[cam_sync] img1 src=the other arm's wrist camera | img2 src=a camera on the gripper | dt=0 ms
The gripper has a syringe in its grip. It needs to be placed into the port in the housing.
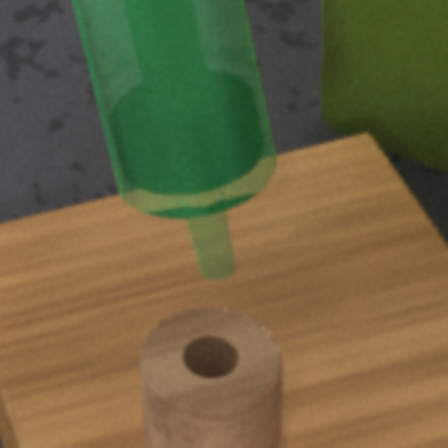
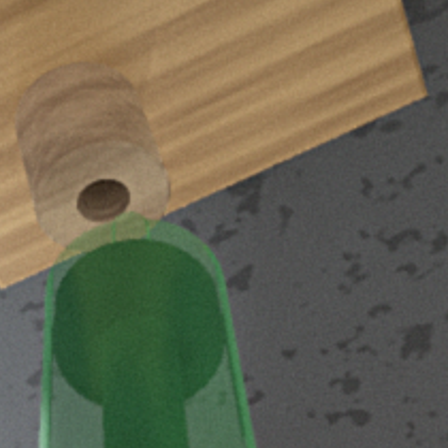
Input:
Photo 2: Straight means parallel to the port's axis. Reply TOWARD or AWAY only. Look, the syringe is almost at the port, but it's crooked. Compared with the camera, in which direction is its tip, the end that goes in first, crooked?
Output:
AWAY
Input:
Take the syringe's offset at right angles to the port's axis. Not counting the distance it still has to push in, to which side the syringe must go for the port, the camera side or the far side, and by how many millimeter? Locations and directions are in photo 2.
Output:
To the far side, 3.4 mm.
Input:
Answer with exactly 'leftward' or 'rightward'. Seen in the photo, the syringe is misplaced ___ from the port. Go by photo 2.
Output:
rightward
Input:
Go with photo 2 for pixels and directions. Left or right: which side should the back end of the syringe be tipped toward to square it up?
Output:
Right
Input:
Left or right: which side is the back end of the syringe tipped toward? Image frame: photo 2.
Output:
Left
